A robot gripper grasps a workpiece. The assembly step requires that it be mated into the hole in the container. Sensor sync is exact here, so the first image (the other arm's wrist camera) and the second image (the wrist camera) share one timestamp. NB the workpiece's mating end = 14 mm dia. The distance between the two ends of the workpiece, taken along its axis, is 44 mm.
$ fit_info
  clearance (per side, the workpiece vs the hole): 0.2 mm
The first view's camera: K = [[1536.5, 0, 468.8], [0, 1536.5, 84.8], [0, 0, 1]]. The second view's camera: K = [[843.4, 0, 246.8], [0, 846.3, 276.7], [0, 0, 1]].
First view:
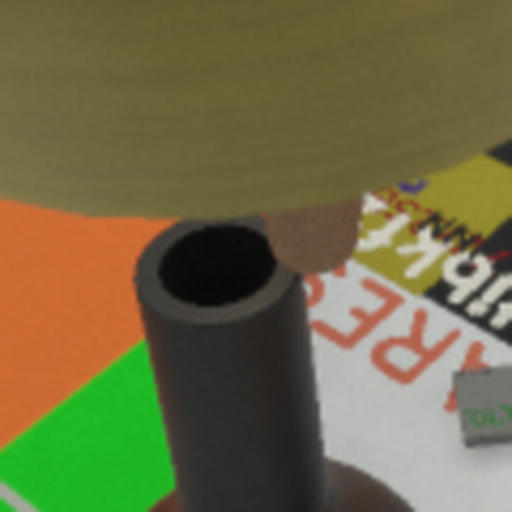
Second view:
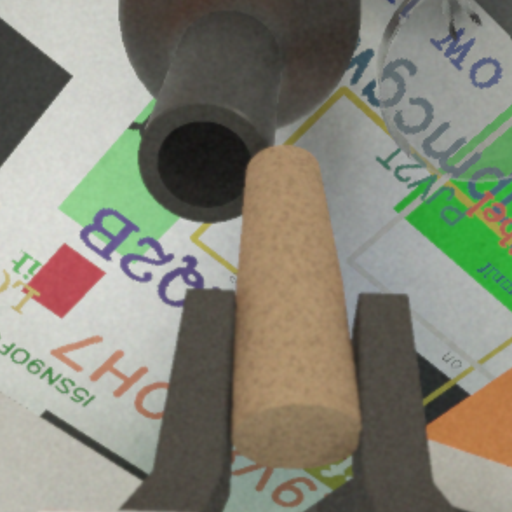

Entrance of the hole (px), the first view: [217, 264]
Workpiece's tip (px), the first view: [314, 235]
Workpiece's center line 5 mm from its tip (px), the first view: [313, 214]
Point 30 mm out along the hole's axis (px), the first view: [186, 68]
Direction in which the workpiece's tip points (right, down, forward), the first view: [-0.07, 0.59, 0.80]
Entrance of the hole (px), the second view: [204, 165]
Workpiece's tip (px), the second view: [283, 173]
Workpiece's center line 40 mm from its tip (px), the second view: [295, 410]
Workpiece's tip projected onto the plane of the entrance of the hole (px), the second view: [283, 163]
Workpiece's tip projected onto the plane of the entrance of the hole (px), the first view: [316, 255]

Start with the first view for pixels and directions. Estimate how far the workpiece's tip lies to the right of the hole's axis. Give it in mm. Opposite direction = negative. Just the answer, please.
12.0

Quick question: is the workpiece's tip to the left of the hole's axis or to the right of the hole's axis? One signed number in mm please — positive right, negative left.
12.0

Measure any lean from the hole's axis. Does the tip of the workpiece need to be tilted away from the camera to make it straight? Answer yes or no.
no

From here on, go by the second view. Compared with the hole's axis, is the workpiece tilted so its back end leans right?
Yes
